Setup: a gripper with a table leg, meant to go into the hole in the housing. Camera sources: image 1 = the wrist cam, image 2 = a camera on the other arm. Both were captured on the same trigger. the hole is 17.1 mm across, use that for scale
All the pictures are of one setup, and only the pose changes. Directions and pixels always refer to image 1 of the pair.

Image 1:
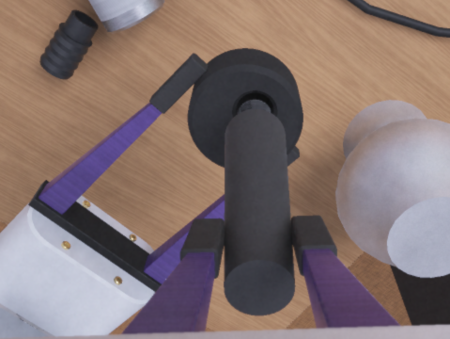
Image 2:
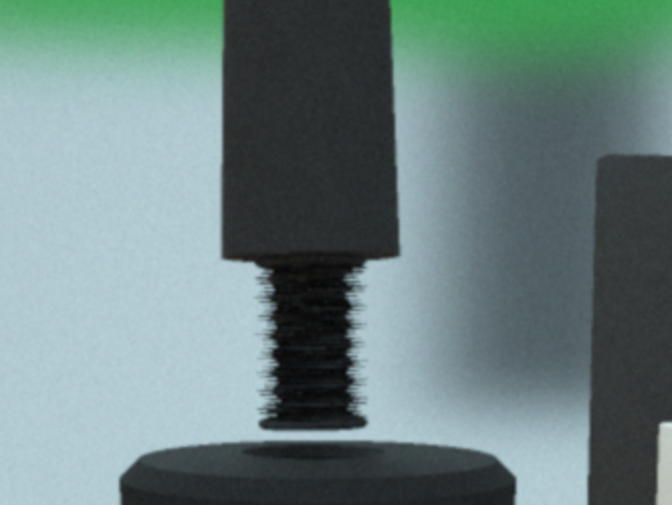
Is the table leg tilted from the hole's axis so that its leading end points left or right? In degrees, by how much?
0°
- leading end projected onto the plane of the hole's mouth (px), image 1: (254, 112)
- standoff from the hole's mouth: 3.3 mm

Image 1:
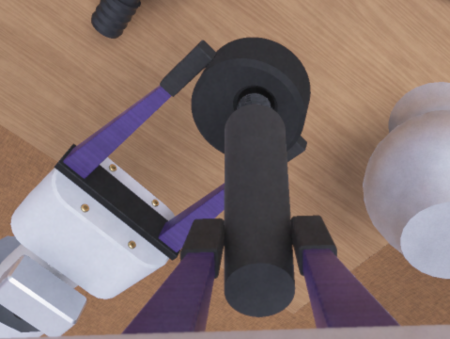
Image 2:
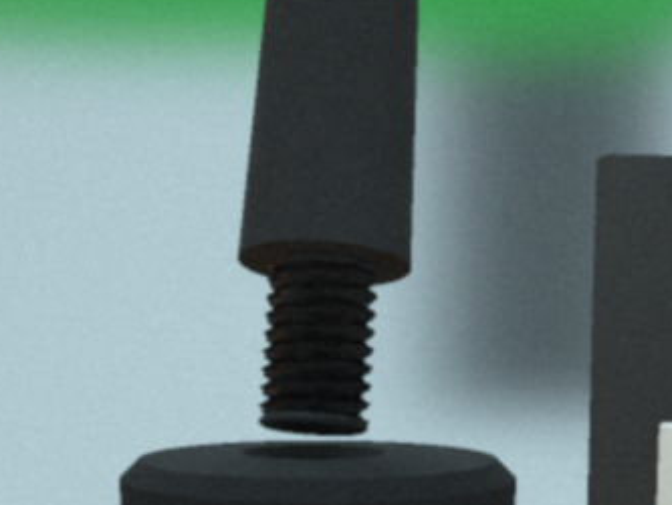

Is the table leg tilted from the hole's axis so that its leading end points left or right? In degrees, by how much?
left, 9°
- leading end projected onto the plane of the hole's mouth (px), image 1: (255, 106)
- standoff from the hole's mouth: 3.1 mm

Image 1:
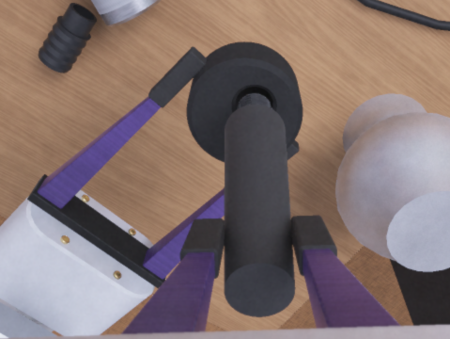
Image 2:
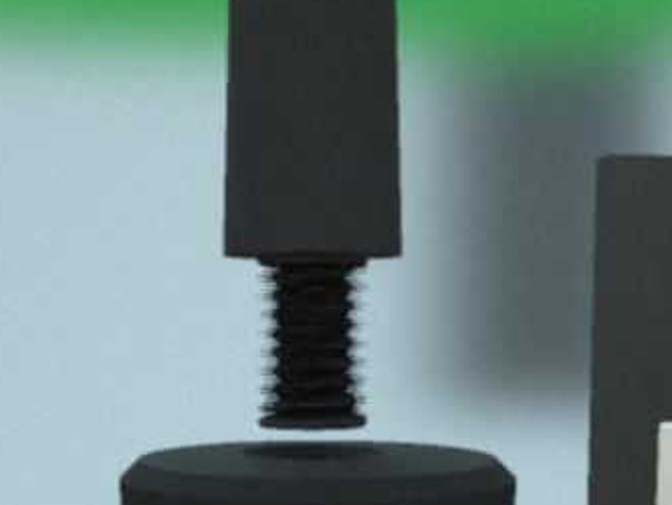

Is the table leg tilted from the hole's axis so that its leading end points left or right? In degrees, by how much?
0°
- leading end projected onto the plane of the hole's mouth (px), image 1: (254, 106)
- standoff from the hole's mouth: 3.5 mm

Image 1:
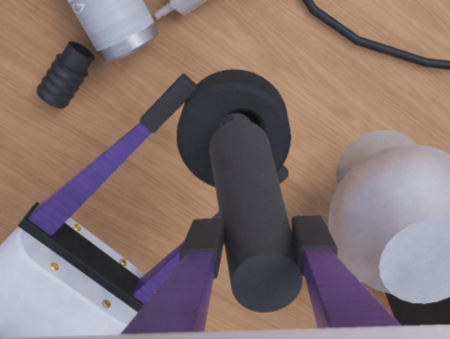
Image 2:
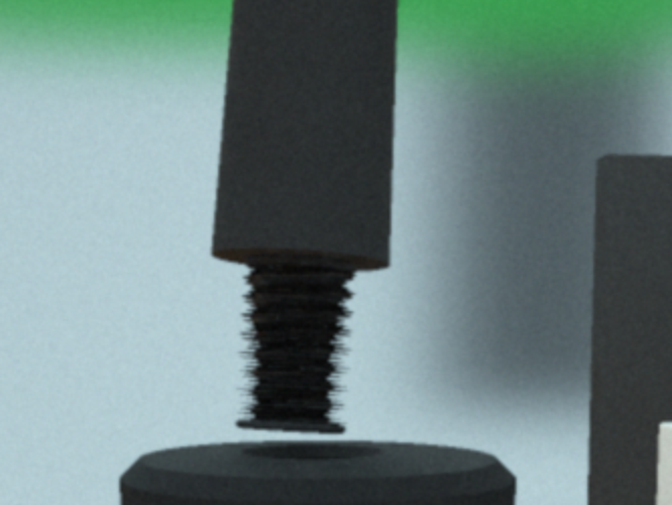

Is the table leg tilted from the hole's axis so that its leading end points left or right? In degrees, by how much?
left, 5°
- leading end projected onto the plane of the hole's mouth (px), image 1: (235, 127)
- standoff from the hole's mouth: 2.9 mm
